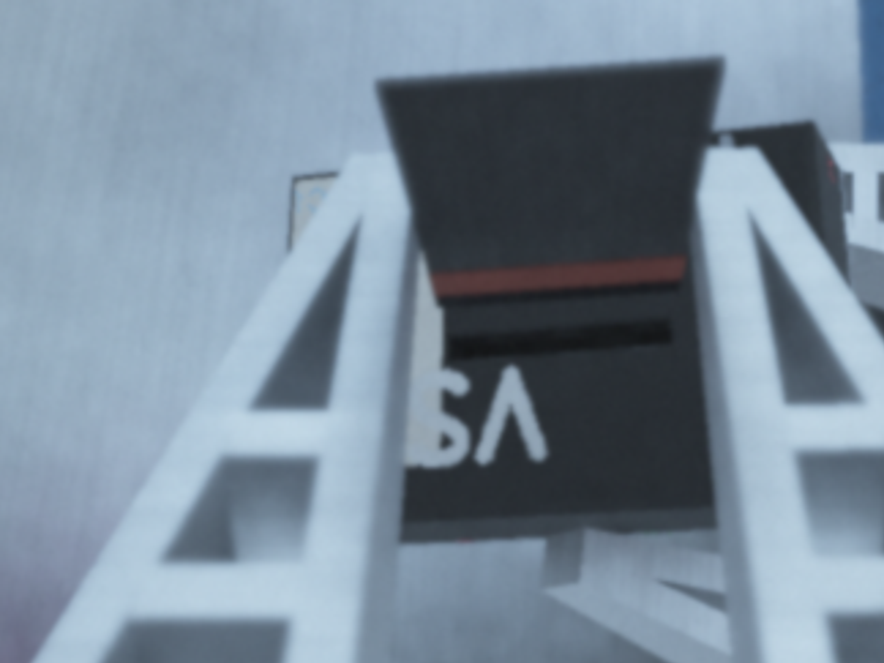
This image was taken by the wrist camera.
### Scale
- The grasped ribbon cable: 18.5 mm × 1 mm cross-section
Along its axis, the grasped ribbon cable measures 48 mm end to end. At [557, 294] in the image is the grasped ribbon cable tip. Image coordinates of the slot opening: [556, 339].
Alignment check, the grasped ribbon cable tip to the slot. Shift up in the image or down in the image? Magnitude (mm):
0.2 mm down

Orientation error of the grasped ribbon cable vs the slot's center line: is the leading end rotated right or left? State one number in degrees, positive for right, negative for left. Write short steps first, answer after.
Leading end at [557, 294]
30 mm back along its center line: [553, 174]
If it were straight, that would be at [415, 183]
The difference has a component of 132.5 px right
At about 15.39 px/mm, that's 132.5 / 15.39 = 8.6 mm
Its rear end leans asin(8.6 / 30) = 17° that way, so its leading end points left
Answer: -17

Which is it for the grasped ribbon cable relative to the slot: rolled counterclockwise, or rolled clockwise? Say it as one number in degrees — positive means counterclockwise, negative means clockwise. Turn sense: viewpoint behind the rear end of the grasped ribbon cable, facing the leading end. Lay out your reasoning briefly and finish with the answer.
Across its leading end, its midline runs from [436, 302] to [678, 285]
Matched to the slot, that would run from [436, 295] to [678, 292]
So it's rolled about 3° counterclockwise
Answer: 3

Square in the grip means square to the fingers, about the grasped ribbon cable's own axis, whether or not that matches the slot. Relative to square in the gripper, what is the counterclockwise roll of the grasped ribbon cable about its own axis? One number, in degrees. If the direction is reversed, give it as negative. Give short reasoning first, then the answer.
Across its leading end, its midline runs from [436, 302] to [678, 285]
Square in the fingers, that would run from [436, 295] to [678, 292]
So it's rolled about 3° counterclockwise
Answer: 3

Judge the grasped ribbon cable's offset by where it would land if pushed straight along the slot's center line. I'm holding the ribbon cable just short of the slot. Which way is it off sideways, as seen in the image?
Right.

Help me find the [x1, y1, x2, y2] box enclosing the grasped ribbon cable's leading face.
[436, 279, 678, 308]

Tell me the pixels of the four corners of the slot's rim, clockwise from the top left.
[447, 336], [669, 318], [670, 343], [447, 360]

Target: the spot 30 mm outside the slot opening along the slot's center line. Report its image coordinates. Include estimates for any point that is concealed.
[429, 250]

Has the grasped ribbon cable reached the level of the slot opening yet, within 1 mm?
No

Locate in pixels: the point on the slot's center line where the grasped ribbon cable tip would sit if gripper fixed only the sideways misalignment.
[500, 300]

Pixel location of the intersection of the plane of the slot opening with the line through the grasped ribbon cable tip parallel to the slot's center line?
[608, 334]

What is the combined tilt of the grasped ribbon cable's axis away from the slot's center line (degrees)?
17
